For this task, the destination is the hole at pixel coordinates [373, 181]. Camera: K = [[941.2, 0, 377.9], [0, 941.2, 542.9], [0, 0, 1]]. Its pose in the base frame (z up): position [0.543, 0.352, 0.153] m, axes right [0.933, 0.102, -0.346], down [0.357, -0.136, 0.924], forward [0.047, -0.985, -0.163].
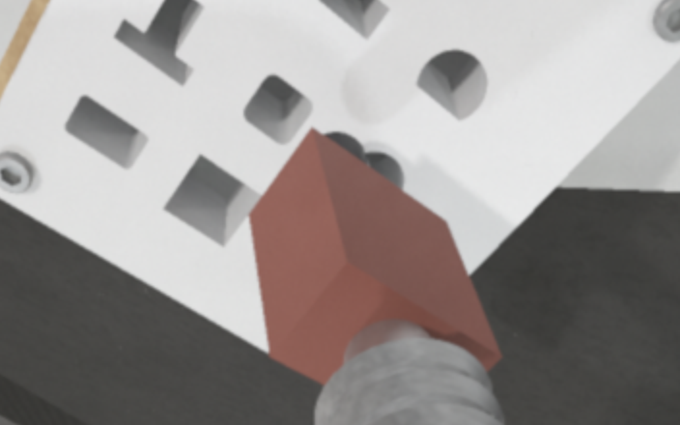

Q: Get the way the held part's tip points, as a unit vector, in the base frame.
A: [-0.39, -0.55, -0.74]

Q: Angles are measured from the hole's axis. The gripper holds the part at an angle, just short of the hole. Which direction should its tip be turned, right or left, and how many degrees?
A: Right, 6 degrees

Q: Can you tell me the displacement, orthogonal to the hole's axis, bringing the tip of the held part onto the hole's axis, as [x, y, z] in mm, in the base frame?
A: [7.9, -6.0, 1.3]

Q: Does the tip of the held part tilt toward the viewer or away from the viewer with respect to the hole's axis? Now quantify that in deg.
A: Toward, 1 degree

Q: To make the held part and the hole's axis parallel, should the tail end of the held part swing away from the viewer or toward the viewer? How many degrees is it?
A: Toward, 1 degree

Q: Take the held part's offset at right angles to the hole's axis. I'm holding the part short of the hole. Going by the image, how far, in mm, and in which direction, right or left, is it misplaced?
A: 5.7 mm, left

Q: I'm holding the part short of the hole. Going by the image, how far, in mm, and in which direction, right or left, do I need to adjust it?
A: 5.7 mm, right

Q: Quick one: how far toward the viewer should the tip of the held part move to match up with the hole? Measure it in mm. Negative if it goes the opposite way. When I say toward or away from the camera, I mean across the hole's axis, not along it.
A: -8.2

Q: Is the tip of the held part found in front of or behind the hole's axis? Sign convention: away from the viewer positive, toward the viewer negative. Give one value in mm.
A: -8.2

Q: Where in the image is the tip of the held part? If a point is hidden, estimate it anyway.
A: (334, 162)

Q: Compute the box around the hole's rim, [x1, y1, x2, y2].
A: [343, 151, 404, 209]

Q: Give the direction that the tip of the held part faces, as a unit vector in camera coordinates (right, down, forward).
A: [-0.17, -0.75, 0.64]

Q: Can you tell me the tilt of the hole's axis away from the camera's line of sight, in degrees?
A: 28 degrees

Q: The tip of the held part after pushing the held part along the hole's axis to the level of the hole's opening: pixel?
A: (332, 134)

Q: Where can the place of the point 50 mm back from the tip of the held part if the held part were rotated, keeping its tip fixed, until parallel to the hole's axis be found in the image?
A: (349, 378)
